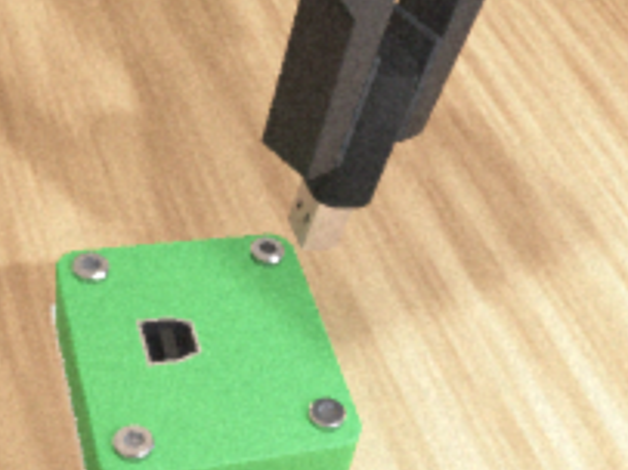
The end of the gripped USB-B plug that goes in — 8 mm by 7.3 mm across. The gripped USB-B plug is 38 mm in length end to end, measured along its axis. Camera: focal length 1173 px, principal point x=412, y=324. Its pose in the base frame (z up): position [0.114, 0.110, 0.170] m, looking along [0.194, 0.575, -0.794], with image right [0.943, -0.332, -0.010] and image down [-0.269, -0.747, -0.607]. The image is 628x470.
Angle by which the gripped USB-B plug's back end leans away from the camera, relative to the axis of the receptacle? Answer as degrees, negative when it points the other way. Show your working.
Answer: If it were straight, the gripped USB-B plug would be seen about 47° from end-on
It's seen about 52° from end-on
Its back end leans 52 - 47 = 5° farther from the camera, so its tip points closer to the camera
So: 5

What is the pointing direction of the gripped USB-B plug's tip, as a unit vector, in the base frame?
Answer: [-0.38, -0.03, -0.93]

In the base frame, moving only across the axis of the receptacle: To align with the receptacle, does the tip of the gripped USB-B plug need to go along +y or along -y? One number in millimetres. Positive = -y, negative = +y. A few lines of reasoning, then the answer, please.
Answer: Move right ≈ -20.3 mm, along [0.90, -0.37, -0.23]
Move farther from the camera ≈ -24.7 mm, along [0.36, 0.93, -0.09]
y: -20.3 × -0.37 + -24.7 × 0.93 = -15.5 mm
So: 15.5

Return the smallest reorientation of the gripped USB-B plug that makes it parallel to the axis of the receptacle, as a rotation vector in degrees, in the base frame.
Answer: [2, -8, 0]

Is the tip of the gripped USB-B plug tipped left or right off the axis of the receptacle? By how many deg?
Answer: 7° left

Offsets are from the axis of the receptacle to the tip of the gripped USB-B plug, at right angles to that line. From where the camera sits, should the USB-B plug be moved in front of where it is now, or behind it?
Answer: in front

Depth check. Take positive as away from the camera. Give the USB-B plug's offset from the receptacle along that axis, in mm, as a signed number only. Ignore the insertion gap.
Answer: +24.7
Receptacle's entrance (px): x=169, y=339
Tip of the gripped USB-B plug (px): x=313, y=235
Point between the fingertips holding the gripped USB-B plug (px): x=345, y=136
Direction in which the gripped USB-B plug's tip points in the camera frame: [-0.34, 0.68, 0.65]
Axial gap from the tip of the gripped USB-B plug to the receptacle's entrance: 4.8 mm
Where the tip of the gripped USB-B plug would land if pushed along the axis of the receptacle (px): x=308, y=255
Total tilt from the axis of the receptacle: 8°
